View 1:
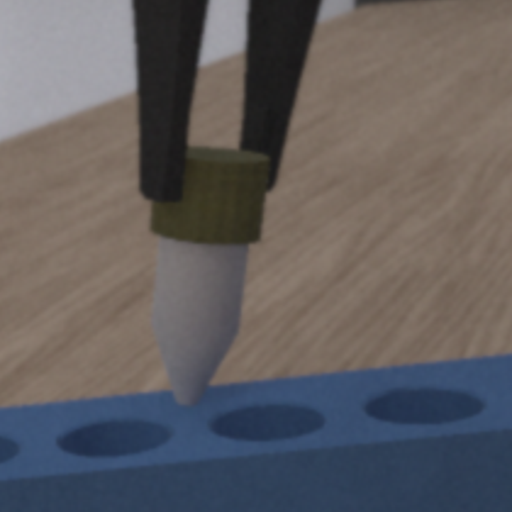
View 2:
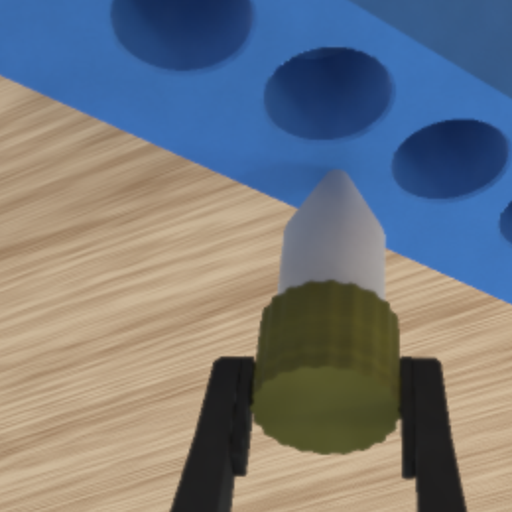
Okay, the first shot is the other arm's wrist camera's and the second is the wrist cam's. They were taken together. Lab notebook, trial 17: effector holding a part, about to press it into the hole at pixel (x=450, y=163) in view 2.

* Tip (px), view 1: (186, 402)
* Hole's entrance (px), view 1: (114, 436)
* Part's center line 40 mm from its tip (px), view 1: (211, 167)
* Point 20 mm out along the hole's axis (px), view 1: (102, 317)
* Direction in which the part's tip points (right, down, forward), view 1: [-0.06, 0.97, 0.25]
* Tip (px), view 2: (336, 178)
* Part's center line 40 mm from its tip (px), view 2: (326, 397)
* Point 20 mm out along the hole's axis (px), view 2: (477, 268)
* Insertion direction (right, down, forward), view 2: [-0.09, -0.73, 0.67]
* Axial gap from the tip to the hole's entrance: 0.5 mm
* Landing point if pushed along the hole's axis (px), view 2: (336, 175)
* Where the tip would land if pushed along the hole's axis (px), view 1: (187, 405)
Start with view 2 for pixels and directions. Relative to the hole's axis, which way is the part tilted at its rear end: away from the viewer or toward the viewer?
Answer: Toward
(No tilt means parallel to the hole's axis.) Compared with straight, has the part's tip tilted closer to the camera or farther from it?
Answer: Farther from the camera.
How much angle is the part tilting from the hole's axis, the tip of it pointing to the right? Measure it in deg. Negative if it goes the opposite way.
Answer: +7
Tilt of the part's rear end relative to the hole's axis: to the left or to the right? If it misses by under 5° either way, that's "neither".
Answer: Left
